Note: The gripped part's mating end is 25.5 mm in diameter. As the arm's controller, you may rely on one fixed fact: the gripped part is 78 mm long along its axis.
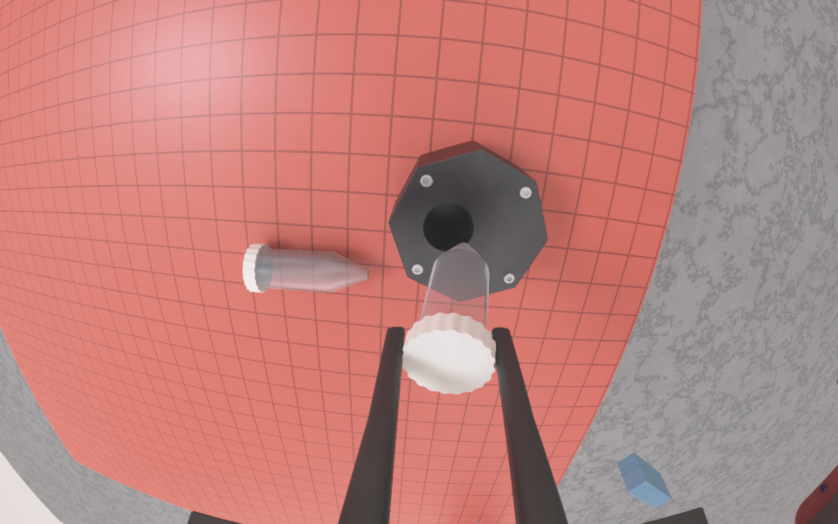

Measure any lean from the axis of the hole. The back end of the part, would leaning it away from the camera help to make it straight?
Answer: No
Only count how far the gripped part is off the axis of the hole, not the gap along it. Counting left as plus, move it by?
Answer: 6.1 mm
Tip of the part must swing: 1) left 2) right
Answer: 1
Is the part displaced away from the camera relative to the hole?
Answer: Yes
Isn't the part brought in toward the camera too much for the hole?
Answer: No
